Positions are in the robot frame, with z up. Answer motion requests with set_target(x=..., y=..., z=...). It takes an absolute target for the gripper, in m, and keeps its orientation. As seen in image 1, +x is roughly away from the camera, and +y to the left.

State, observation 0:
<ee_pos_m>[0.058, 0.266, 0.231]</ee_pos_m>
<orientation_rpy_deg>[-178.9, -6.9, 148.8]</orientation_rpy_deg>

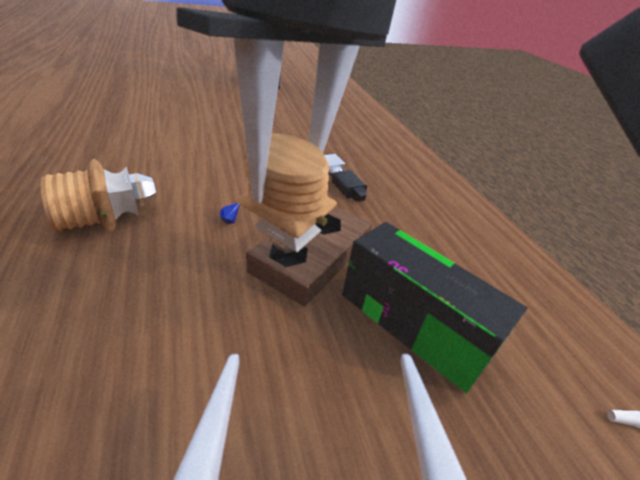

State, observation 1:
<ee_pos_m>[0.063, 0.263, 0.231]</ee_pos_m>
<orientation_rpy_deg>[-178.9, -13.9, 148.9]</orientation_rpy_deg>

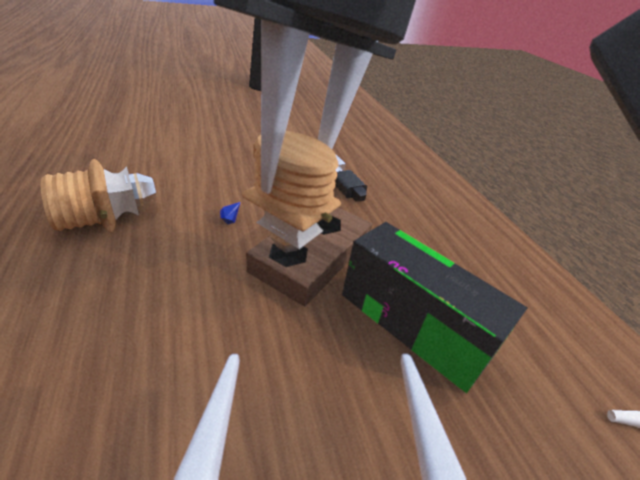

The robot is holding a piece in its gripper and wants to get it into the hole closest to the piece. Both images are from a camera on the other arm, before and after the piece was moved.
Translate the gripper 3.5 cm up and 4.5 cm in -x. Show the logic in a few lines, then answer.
Now at [0.063, 0.263, 0.231]
Move by [-0.045, 0.000, 0.035]
x: 0.063 - 0.045 = 0.018
y: 0.263 + 0.000 = 0.263
z: 0.231 + 0.035 = 0.266
Answer: set_target(x=0.018, y=0.263, z=0.266)
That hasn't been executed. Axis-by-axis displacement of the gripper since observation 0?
[0.005, -0.003, 0.000]
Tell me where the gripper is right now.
[0.063, 0.263, 0.231]
